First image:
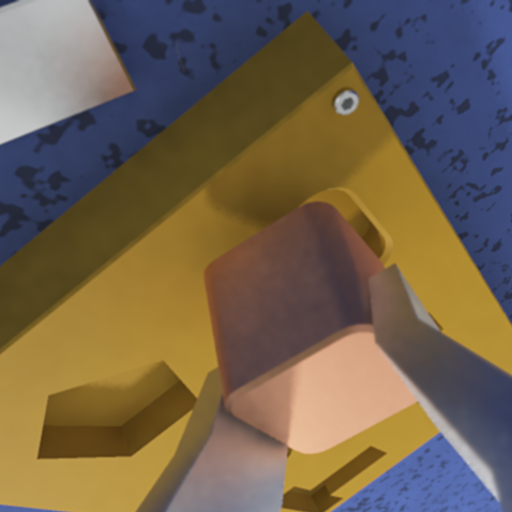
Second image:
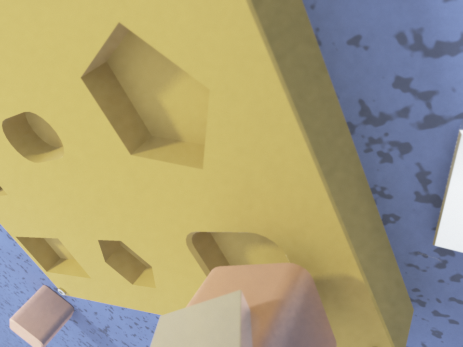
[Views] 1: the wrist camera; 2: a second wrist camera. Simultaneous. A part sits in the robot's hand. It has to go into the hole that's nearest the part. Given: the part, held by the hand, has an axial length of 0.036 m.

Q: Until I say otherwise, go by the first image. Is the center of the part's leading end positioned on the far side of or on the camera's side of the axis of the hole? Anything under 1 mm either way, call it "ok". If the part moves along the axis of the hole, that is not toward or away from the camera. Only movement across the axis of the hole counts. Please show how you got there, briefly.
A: The first image: leading end at (298, 271), hole at (312, 265)
The second image: leading end at (272, 307), hole at (247, 276)
Let g be the gap along the axis, d the offset away from the first image's camera, and s the offset to the right in the first image
s ≈ -3.7 mm
In the first image it looks -0.5 mm out along the axis: 0.79 g + 0.61 d + 0.01 s = -0.5
In the second image it looks 11.2 mm across the axis (right is positive): -0.84 d + 0.54 s = 11.2
Solving: g = 11.5 mm, d = -15.7 mm
Final answer: Camera's side

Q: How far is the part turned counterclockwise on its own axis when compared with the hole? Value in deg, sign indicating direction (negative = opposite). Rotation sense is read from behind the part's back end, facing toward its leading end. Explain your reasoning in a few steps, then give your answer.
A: Across its leading end, its midline runs from (242, 305) to (356, 237)
Matched to the hole, that would run from (242, 305) to (356, 237)
So it's rolled about 0°
Final answer: 0

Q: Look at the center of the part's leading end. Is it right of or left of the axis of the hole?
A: Left

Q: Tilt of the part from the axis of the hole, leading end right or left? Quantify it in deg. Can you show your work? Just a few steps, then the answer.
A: Leading end at (298, 271)
30 mm back along its center line: (328, 375)
If it were straight, that would be at (358, 370)
The difference has a component of 27.3 px left
At about 4.9 px/mm, that's 27.3 / 4.9 = 5.6 mm
Its back end leans asin(5.6 / 30) = 11° that way, so its leading end points right
Final answer: 11° right

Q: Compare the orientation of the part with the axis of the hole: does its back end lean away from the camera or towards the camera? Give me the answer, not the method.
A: Towards

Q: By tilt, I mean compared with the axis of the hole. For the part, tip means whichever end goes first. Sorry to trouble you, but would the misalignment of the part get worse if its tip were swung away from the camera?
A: Yes
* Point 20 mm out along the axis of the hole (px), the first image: (347, 321)
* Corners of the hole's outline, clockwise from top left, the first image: (212, 280), (337, 181), (396, 252), (292, 333)
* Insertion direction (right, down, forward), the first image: [-0.49, -0.72, 0.49]
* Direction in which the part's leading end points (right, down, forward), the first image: [-0.29, -0.75, 0.60]
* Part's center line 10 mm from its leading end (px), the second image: (260, 333)
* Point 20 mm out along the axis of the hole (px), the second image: (218, 324)
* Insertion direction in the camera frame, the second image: [0.47, -0.60, 0.65]
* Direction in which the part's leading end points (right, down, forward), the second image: [0.41, -0.44, 0.80]
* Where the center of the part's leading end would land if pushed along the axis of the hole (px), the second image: (286, 278)
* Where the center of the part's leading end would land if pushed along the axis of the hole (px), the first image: (278, 239)

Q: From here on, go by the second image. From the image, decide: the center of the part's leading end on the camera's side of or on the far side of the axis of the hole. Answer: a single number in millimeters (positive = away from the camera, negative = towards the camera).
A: -11.1

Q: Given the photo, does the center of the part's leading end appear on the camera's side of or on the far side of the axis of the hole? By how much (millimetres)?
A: 11.1 mm to the camera's side

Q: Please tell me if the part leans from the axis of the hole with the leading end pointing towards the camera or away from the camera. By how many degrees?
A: 13° away
